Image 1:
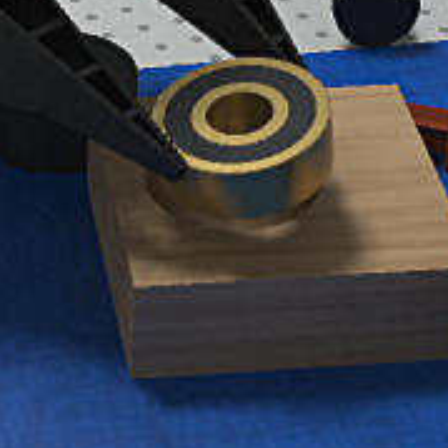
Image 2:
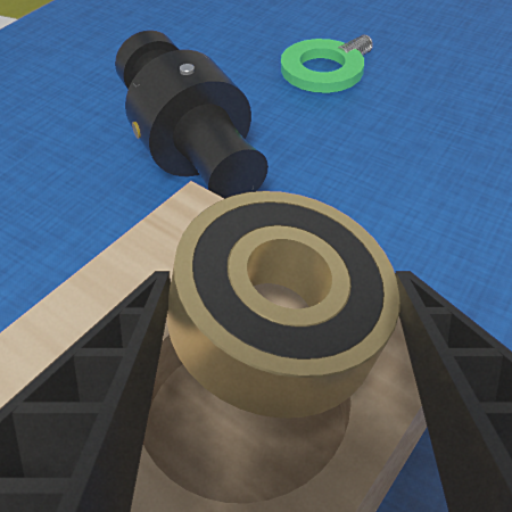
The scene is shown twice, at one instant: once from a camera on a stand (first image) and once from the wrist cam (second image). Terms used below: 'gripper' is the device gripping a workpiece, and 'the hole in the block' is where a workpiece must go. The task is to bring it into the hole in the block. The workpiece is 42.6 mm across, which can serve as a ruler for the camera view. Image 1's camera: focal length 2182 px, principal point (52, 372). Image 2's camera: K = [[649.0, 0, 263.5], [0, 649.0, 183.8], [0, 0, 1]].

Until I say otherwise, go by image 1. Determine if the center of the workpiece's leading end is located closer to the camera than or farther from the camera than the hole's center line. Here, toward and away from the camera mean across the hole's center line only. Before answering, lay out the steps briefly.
Image 1: bottom at (245, 159), hole at (231, 180)
Image 2: bottom at (273, 316), hole at (243, 392)
Let g be the gap along the axis, d the offset away from image 1's camera, and s the offset to the right in image 1
s ≈ 2.9 mm
In image 1 it looks 5.3 mm out along the axis: 0.83 g + 0.55 d = 5.3
In image 2 it looks 14.1 mm out along the axis: 0.5 g - 0.51 d + 0.7 s = 14.1
Solving: g = 13.4 mm, d = -10.6 mm
Final answer: closer
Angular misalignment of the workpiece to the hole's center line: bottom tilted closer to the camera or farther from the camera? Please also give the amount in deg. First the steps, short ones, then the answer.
If it were straight, the workpiece would be seen about 57° from end-on
It's seen about 50° from end-on
Its top leans 57 - 50 = 7° closer to the camera, so its bottom points farther from the camera
Final answer: farther, 7 deg
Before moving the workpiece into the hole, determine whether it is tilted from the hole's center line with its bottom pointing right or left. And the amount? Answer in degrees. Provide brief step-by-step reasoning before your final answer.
Bottom at (245, 159)
10 mm back along its center line: (241, 127)
If it were straight, that would be at (247, 123)
The difference has a component of 6.3 px left
At about 4.24 px/mm, that's 6.3 / 4.24 = 1.5 mm
Its top leans asin(1.5 / 10) = 9° that way, so its bottom points right
Final answer: right, 9 deg
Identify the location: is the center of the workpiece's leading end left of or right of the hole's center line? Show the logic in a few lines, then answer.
Bottom at (245, 159), hole at (231, 180)
Gap along the axis ≈ 13.3 mm
Pushed straight in, it lands at (241, 205)
Its miss has a component of 11.8 px right
Scale that way ≈ 4.09 px/mm
Offset = 11.8 / 4.09 = 2.9 mm
Final answer: right
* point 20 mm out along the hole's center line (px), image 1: (236, 111)
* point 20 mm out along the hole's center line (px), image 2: (240, 334)
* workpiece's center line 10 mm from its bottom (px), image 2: (284, 285)
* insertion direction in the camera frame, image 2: [0.00, 0.74, 0.67]
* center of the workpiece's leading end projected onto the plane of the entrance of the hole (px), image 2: (273, 353)
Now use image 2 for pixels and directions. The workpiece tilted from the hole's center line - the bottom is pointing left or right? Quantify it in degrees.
left, 12 deg
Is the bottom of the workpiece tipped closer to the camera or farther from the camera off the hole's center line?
farther
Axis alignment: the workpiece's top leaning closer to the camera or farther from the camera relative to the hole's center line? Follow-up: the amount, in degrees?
closer, 2 deg
